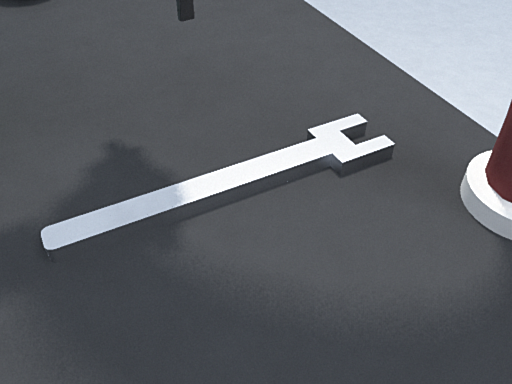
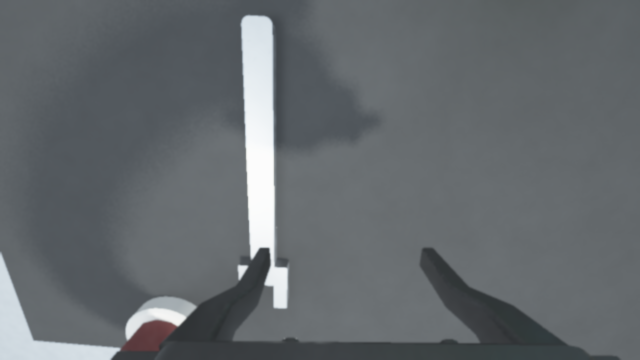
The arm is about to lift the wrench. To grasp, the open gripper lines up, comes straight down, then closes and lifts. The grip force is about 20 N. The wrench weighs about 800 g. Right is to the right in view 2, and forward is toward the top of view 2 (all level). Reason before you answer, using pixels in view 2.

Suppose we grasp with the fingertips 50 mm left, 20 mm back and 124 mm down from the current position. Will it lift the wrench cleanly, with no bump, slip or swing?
Open fingertips: (248, 195) and (315, 195)
Their height above the table: 5 mm
Way in: clear.
The fingers overlap it by 9 mm from their tips.
Width at the pads: 23 mm
Once gripped, the pads press on it head-on.
Weight: about 800 g
Center of mass: (262, 200), 4 mm horizontally from the middle of where it's gripped
The pads can hold that.
Answer: Yes
